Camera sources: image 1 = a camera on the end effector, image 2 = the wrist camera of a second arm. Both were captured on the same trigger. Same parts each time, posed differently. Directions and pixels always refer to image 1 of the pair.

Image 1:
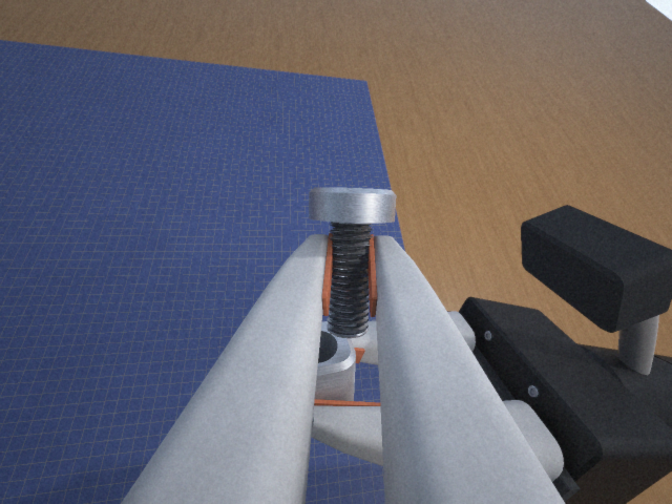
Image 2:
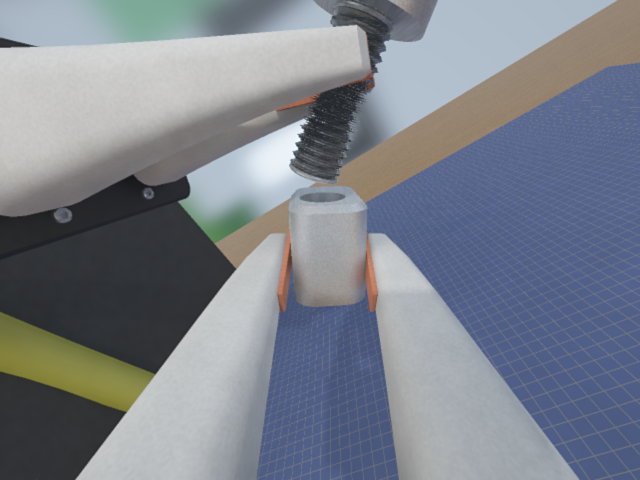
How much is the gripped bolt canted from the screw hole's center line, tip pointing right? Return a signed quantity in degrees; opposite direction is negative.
-2.1

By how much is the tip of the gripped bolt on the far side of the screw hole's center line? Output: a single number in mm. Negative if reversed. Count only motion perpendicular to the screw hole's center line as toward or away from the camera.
-1

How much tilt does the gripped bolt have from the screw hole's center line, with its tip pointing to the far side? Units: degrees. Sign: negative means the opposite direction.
-21.0
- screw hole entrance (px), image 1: [316, 345]
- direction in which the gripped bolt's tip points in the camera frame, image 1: [-0.03, 0.99, 0.16]

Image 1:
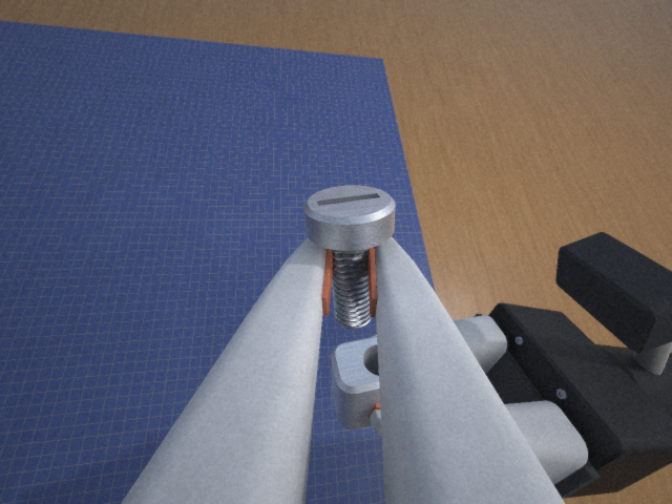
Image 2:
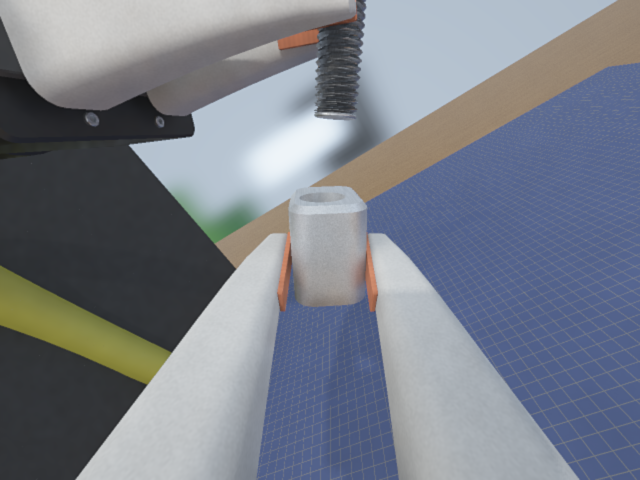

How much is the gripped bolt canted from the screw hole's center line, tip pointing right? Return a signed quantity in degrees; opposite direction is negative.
3.4

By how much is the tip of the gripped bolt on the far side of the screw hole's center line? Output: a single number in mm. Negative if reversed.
1

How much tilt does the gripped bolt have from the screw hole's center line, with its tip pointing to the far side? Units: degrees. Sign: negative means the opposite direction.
-4.0
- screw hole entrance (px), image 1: [380, 359]
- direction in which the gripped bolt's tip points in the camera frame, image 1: [0.04, 0.86, 0.52]

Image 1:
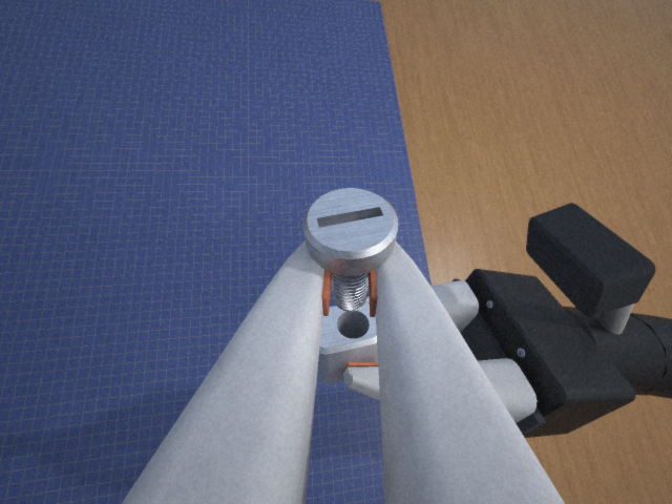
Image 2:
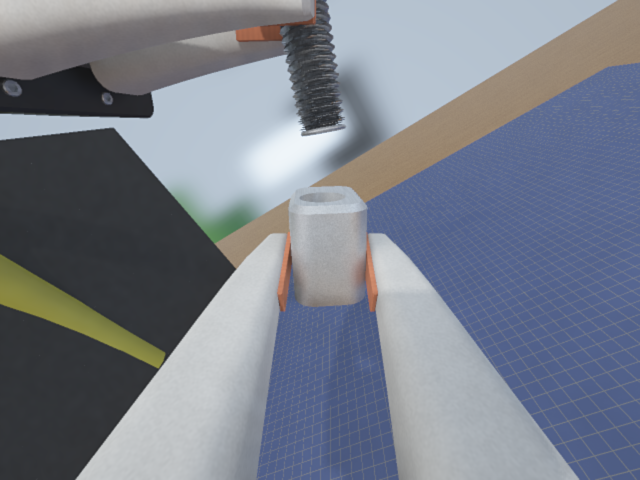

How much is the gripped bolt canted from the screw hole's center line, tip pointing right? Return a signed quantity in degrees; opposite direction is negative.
0.3

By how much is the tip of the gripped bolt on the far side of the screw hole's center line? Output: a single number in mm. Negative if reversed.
1

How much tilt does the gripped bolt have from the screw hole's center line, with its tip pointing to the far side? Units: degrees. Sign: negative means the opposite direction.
9.1
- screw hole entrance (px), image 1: [353, 323]
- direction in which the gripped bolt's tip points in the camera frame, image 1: [0.01, 0.61, 0.79]

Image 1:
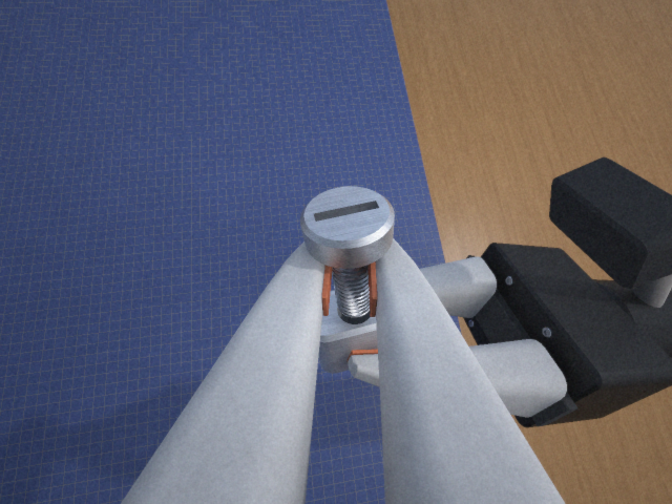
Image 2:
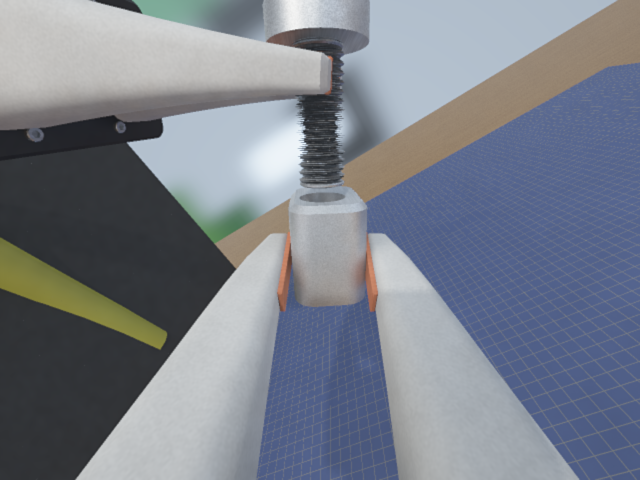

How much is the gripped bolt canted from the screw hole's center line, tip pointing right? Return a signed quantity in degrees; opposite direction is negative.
0.0

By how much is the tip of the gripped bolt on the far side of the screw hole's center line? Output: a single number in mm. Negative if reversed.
0

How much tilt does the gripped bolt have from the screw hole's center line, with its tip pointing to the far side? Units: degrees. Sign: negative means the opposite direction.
0.0
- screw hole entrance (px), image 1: [355, 308]
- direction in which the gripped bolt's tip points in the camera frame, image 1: [0.08, 0.70, 0.71]

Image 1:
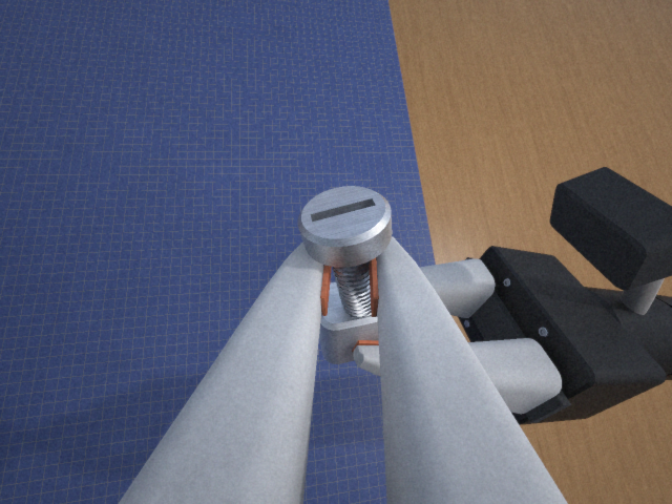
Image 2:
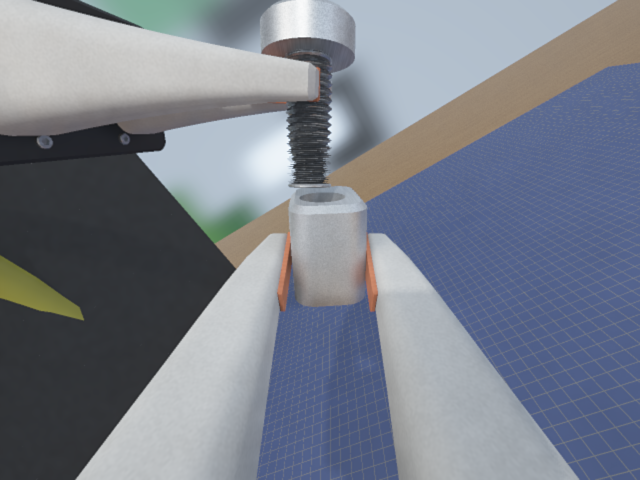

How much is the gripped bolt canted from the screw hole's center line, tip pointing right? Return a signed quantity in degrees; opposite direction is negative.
8.2

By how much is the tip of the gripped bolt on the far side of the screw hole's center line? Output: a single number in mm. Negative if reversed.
-5
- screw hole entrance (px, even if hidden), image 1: [363, 298]
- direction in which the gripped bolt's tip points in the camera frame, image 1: [0.14, 0.71, 0.69]
